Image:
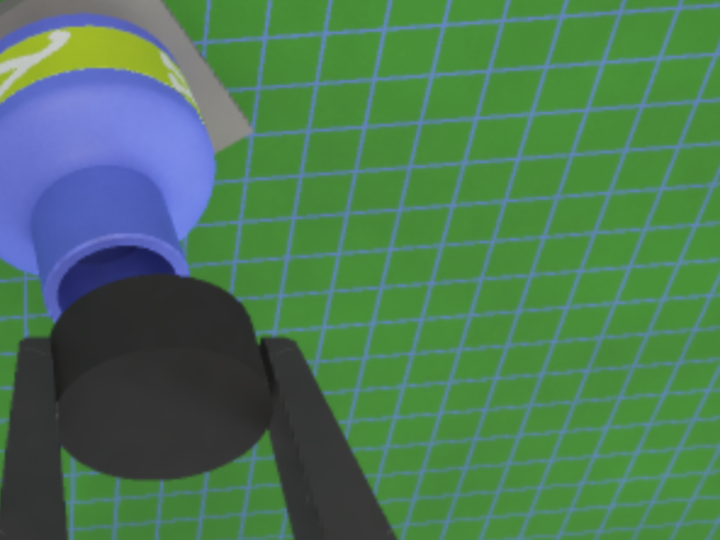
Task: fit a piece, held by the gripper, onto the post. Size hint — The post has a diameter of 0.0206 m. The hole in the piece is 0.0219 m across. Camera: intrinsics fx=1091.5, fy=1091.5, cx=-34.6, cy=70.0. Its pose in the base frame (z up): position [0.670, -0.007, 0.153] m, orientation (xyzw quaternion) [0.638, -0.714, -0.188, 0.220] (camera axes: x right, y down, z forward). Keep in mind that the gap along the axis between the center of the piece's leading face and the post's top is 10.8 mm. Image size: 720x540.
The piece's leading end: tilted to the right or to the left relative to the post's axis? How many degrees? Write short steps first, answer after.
Leading end at (149, 342)
10 mm back along its center line: (161, 408)
If it were straight, that would be at (167, 404)
The difference has a component of 7.2 px to the left
At about 8.24 px/mm, that's 7.2 / 8.24 = 0.9 mm
Its tail end leans asin(0.9 / 10) = 5° that way, so its leading end points to the right
So: right, 5 degrees
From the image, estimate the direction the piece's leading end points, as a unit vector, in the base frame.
[0.05, -0.08, -1.00]
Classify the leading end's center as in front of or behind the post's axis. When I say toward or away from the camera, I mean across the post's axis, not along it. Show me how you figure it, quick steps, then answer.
Leading end at (149, 342), post at (117, 291)
Gap along the axis ≈ 10.8 mm
Pushed straight on, it lands at (133, 283)
Its miss has a component of 3.9 px toward the viewer
Scale that way ≈ 5.15 px/mm
Offset = 3.9 / 5.15 = 0.8 mm
So: in front
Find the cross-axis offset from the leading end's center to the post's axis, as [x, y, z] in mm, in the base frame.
[-1.2, 2.2, 0.0]
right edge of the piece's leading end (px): (252, 324)
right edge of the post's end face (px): (187, 273)
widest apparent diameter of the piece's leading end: 206 px
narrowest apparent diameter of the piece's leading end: 131 px
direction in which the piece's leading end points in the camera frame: [0.00, -0.60, 0.80]
